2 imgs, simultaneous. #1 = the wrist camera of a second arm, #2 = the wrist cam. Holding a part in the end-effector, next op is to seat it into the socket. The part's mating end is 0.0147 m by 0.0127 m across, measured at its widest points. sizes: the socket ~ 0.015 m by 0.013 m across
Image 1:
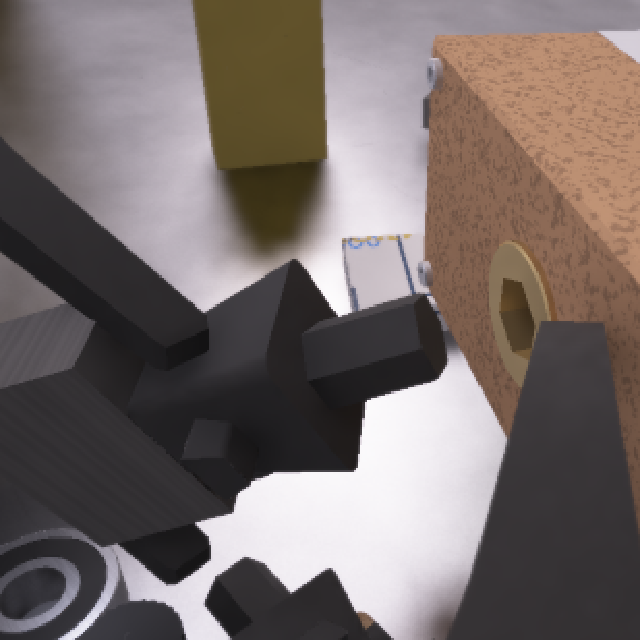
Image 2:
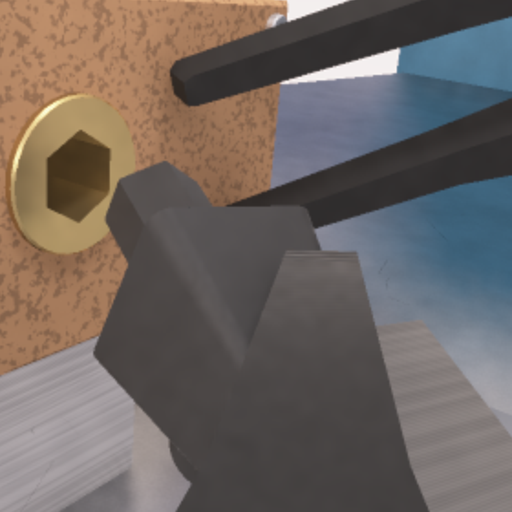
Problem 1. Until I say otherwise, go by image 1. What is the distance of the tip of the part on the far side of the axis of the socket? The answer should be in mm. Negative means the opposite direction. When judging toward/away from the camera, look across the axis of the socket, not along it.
-0.1
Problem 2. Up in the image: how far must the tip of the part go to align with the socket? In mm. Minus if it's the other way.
-0.1
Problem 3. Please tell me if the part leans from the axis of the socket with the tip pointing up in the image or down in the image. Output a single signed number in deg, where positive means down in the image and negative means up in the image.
-4.6
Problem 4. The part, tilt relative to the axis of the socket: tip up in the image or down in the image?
Up
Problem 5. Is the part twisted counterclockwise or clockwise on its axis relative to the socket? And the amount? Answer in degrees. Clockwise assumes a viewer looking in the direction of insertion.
0.0°
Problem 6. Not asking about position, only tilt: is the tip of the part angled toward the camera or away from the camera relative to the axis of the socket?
Toward
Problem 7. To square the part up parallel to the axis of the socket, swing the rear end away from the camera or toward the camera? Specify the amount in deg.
Toward, 32.0°
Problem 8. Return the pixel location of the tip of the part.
x=431, y=334
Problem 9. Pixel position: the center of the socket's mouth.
x=516, y=318
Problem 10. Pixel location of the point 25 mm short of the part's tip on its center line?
x=285, y=376
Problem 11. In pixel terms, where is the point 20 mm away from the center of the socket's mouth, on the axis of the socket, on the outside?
x=397, y=341
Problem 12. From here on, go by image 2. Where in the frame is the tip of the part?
x=149, y=197
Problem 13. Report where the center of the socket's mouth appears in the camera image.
x=79, y=177
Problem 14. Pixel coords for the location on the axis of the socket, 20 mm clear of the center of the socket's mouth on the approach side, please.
x=178, y=207
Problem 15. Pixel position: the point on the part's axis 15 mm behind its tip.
x=191, y=268
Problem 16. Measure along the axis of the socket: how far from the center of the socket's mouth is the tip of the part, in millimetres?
14.5 mm
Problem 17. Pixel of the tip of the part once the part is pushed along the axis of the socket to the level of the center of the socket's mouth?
x=79, y=176
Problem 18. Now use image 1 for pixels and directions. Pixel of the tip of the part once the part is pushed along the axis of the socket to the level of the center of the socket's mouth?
x=516, y=318
